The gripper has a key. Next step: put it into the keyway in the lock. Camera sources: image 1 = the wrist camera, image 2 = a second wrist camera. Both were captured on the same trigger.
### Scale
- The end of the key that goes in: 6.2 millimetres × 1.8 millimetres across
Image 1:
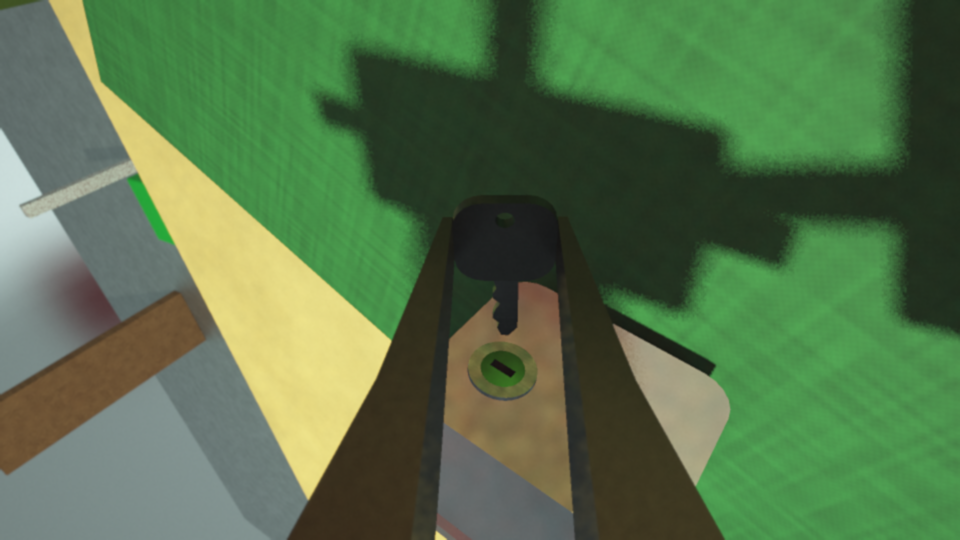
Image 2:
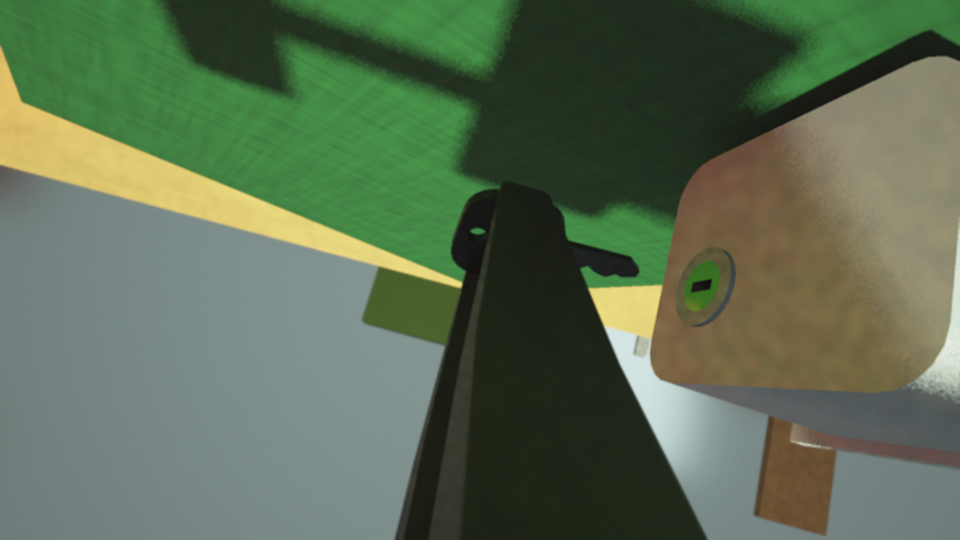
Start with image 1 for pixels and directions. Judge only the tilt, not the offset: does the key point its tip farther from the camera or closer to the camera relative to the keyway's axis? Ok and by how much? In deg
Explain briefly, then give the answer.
Tip at x=504, y=332
30 mm back along its center line: x=504, y=242
If it were straight, that would be at x=520, y=241
The difference has a component of 2.9 px closer to the camera
At about 2.99 px/mm, that's 2.9 / 2.99 = 1.0 mm
Its back end leans asin(1.0 / 30) = 2° that way, so its tip points farther from the camera
Answer: 2° farther
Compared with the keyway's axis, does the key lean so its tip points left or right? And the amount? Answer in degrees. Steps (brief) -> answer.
Tip at x=504, y=332
30 mm back along its center line: x=504, y=242
If it were straight, that would be at x=520, y=241
The difference has a component of 14.9 px left
At about 4.64 px/mm, that's 14.9 / 4.64 = 3.2 mm
Its back end leans asin(3.2 / 30) = 6° that way, so its tip points right
Answer: 6° right
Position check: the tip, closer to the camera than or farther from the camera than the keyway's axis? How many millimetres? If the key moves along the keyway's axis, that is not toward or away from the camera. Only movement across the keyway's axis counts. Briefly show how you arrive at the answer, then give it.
Image 1: tip at x=504, y=332, keyway at x=502, y=368
Image 2: tip at x=637, y=271, keyway at x=701, y=285
Let g be the gap along the axis, d the offset away from image 1's camera, and s the offset to the right in image 1
s ≈ -1.1 mm
In image 1 it looks 8.8 mm out along the axis: 0.62 g + 0.79 d = 8.8
In image 2 it looks 2.1 mm across the axis (down is positive): -0.69 d - 0.73 s = 2.1
Solving: g = 16.6 mm, d = -1.9 mm
Answer: 1.9 mm closer
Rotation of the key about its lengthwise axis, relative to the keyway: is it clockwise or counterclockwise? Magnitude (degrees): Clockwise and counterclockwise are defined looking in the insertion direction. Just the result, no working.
34° counterclockwise
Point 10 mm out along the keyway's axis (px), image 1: x=507, y=344
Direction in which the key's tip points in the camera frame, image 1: [0.03, 0.72, 0.70]
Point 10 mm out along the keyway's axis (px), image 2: x=665, y=272
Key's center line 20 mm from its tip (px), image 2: x=553, y=250
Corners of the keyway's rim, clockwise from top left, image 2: x=692, y=282, x=712, y=278, x=710, y=289, x=690, y=293
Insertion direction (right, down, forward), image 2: [0.92, 0.32, 0.25]
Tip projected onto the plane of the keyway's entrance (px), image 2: x=699, y=295
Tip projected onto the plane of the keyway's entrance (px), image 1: x=497, y=373
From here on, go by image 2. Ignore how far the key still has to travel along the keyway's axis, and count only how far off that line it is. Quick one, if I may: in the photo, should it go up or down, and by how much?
Up, 2.1 mm
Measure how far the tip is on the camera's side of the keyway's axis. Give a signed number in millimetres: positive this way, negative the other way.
0.7
